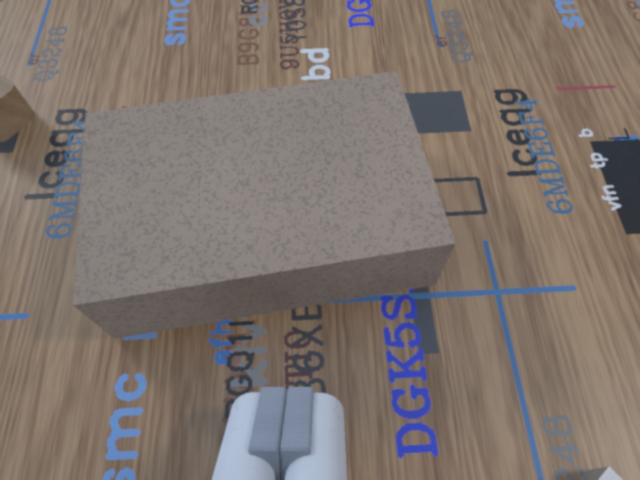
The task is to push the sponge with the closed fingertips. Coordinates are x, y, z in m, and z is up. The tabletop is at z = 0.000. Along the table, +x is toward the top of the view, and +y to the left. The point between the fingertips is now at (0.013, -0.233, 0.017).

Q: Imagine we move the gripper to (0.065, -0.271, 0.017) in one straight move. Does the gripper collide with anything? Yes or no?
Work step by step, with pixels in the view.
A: Path of the gripper's tip: (287, 411) to (418, 231)
Height above the table: 0.017 m to 0.017 m
After 0.041 m, a finger hits the sponge at (356, 267).
Answer: Yes

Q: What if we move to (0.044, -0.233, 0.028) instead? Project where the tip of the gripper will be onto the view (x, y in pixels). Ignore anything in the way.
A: (288, 282)
